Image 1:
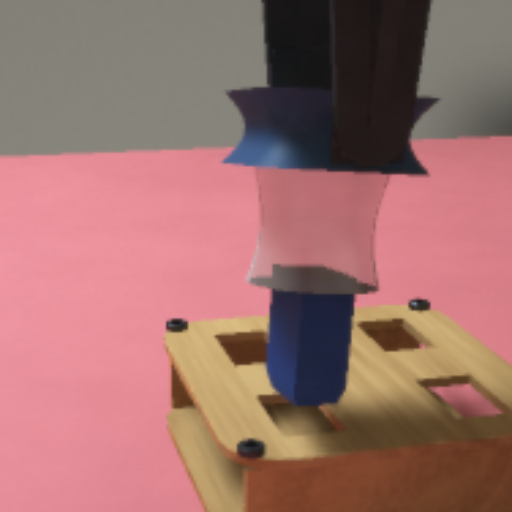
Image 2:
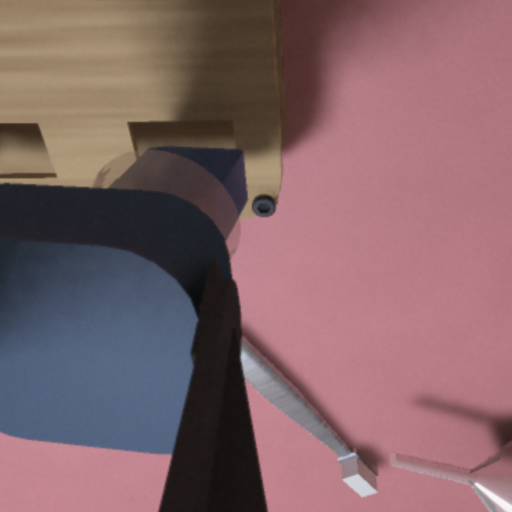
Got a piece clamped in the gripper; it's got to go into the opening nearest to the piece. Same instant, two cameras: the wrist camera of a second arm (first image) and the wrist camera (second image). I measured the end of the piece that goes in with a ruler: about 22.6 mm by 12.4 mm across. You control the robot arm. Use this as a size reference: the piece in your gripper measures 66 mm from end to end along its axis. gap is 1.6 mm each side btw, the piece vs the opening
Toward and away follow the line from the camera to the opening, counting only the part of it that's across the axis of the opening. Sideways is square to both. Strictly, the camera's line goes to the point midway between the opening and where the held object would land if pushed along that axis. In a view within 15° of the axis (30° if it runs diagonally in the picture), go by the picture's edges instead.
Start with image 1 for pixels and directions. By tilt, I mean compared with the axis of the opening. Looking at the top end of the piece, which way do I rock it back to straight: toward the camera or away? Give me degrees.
Toward the camera, 10°
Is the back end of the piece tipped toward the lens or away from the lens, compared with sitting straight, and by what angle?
Away from the lens, 10°
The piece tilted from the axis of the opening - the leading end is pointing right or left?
left
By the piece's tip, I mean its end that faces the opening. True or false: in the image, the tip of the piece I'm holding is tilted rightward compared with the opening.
False
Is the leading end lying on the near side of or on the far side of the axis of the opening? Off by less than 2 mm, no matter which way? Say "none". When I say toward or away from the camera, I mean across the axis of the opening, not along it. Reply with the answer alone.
near side
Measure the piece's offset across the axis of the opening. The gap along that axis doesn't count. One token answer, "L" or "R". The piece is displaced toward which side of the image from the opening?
R
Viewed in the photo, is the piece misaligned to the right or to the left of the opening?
Right
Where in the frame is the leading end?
(303, 395)
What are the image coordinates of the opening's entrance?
(299, 412)
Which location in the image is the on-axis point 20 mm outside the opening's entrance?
(301, 334)
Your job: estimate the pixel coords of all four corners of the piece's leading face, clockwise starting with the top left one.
(271, 387), (310, 387), (336, 405), (294, 405)
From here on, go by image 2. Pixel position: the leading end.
(205, 166)
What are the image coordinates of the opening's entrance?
(185, 149)
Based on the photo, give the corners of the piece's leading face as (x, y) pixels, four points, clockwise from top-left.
(166, 145), (239, 149), (243, 187), (172, 183)
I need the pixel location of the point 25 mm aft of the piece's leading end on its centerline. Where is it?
(167, 217)
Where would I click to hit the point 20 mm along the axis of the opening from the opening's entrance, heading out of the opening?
(169, 192)
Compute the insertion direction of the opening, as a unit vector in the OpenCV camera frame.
[-0.02, -0.62, 0.79]
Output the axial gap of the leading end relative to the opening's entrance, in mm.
7.0
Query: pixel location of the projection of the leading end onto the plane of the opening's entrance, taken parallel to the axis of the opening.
(209, 152)
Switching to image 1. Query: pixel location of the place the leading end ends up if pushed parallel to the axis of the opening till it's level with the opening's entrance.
(302, 422)
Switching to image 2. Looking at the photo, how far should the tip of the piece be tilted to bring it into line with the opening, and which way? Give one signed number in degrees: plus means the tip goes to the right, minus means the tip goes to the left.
-10°
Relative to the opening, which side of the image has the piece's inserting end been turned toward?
Right
